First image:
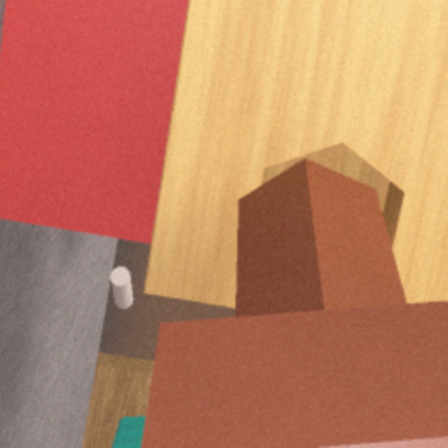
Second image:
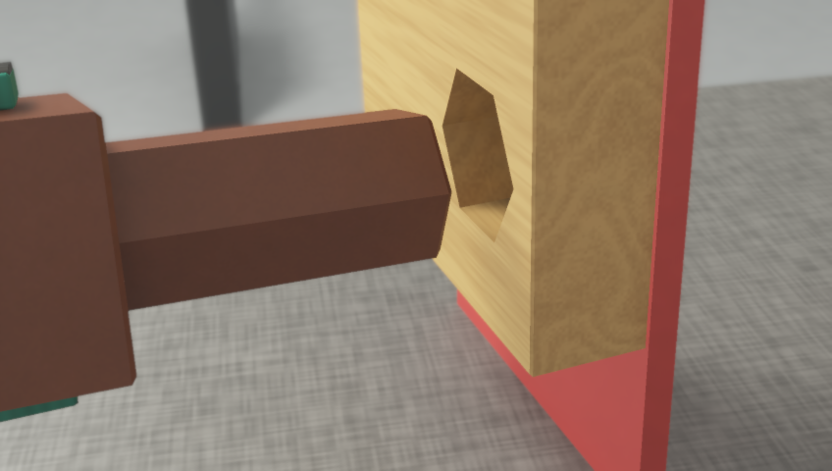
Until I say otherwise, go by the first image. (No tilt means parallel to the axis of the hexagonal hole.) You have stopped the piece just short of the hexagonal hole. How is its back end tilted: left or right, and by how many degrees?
Right, 3°
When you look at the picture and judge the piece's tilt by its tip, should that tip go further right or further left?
The tip should go further right.
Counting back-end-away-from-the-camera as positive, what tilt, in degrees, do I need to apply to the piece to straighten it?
-3 degrees
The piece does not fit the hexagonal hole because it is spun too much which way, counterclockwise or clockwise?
counterclockwise
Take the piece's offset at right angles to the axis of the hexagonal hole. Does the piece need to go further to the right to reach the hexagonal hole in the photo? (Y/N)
Y
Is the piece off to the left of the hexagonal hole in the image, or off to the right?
It's off to the left.
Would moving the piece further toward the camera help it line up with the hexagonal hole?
No
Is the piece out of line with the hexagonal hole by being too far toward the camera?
Yes
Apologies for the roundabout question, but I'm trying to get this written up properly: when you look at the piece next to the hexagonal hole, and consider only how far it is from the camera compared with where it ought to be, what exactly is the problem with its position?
It's too close to the camera
